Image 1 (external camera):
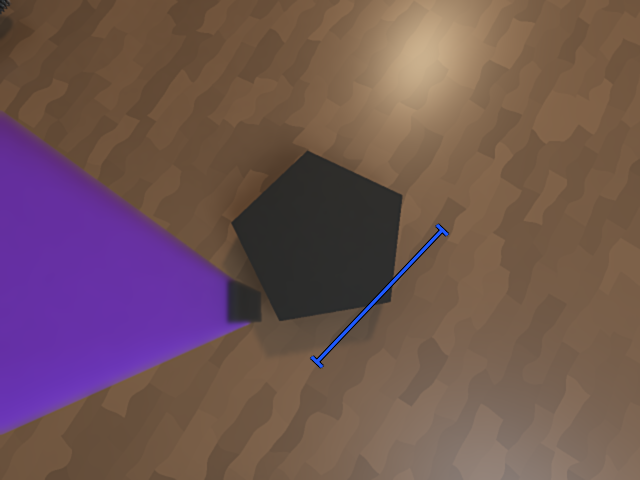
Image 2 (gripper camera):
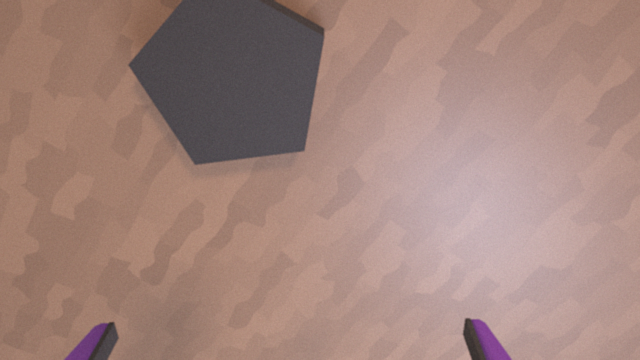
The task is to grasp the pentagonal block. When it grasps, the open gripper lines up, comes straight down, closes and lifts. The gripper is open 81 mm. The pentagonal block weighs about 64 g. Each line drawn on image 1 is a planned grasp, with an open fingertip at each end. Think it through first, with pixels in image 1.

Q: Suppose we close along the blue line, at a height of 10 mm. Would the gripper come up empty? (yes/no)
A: Open fingertips: [316, 361] and [442, 229]
Way in: clear.
The fingers overlap it by 9 mm from their tips.
They meet a corner or a slope.
That's too steep for friction to hold.
Answer: yes
